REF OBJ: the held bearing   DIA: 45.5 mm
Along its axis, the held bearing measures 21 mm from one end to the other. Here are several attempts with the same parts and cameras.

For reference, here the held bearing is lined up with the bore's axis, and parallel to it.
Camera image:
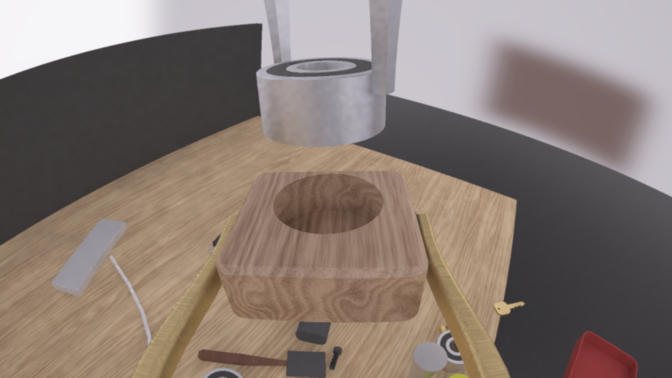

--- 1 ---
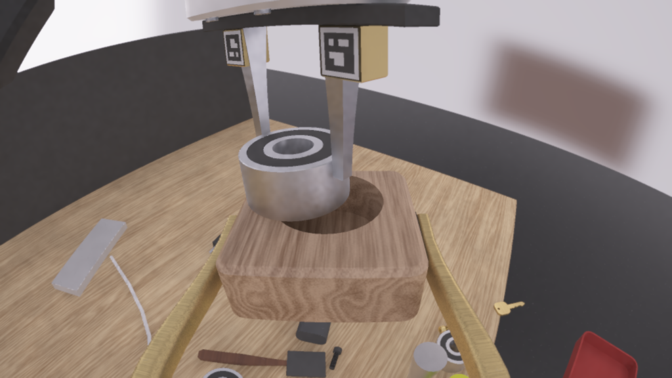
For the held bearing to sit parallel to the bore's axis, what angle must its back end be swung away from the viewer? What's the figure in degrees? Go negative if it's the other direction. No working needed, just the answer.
-0.4
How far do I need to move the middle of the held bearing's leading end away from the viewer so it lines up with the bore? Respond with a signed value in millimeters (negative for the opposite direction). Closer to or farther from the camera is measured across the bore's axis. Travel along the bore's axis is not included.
-8.5
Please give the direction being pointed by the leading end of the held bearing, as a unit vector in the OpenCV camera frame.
[0.04, 0.86, 0.50]

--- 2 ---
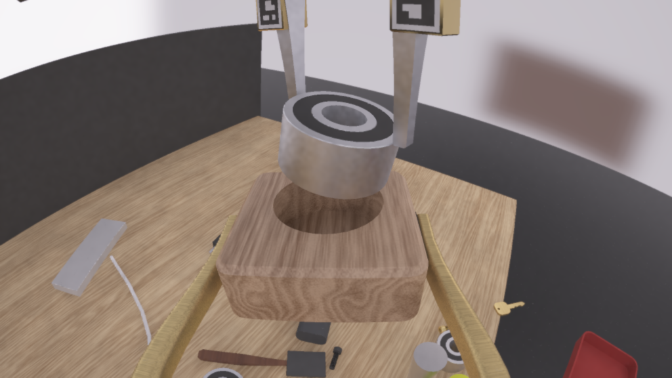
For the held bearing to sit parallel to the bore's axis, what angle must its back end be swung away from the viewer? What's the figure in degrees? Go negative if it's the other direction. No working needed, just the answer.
7.8
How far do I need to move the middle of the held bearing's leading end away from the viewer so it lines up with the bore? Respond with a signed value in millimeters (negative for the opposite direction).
-3.4
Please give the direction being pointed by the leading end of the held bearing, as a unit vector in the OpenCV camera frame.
[-0.18, 0.78, 0.60]

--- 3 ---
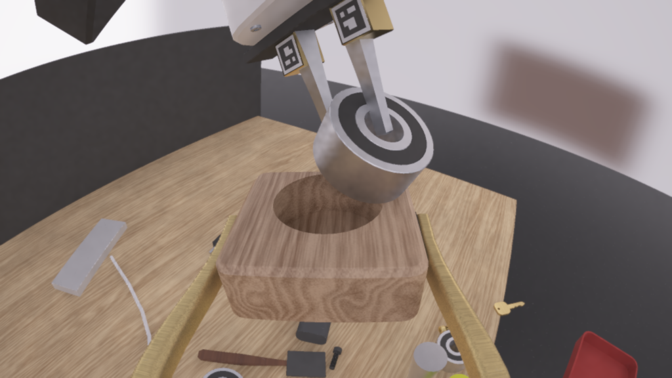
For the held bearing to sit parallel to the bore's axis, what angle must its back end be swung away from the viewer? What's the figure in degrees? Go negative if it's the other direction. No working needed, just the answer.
24.2
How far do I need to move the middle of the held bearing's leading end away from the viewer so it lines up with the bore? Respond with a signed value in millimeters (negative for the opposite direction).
-13.4
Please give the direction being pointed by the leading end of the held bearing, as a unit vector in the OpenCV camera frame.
[-0.34, 0.54, 0.77]

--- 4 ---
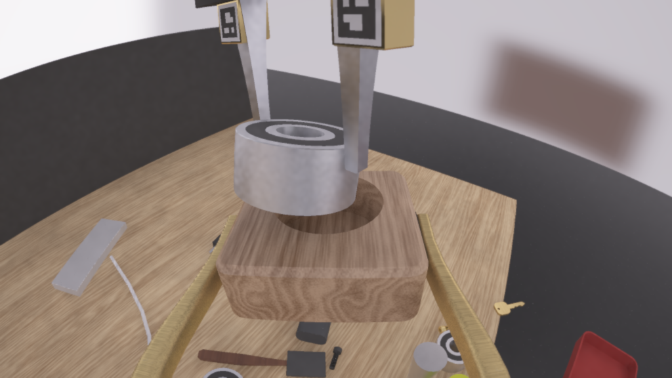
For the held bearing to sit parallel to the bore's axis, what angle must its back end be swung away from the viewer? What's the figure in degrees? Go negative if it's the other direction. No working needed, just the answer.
-8.5
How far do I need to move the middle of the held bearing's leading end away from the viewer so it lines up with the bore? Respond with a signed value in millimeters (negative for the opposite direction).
10.3
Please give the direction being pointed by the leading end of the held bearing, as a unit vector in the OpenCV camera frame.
[-0.13, 0.92, 0.36]

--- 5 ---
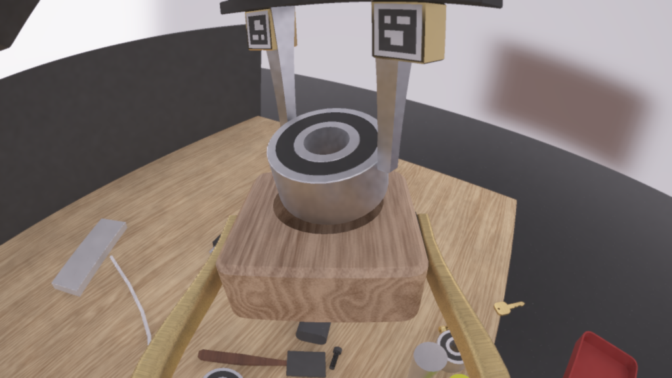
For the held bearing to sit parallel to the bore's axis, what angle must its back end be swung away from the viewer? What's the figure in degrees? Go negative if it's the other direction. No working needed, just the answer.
14.2
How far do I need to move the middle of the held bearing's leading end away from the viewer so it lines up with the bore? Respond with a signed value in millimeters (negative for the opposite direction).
-2.1
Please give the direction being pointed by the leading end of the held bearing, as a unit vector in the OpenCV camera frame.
[0.11, 0.70, 0.70]

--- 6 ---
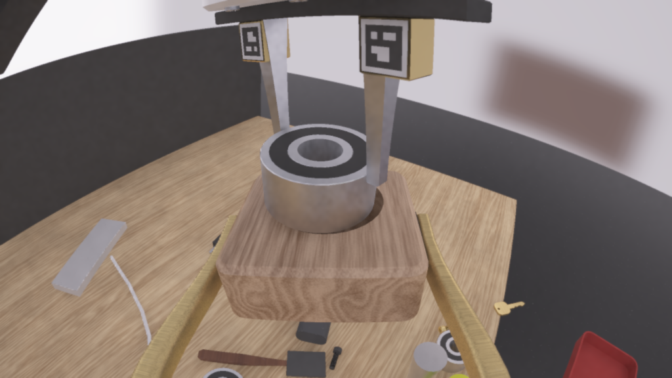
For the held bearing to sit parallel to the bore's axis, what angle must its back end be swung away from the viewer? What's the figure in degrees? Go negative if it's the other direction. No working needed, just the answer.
6.0
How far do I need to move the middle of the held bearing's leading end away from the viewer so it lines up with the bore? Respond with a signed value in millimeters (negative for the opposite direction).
0.6
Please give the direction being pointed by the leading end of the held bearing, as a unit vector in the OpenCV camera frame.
[-0.05, 0.80, 0.59]
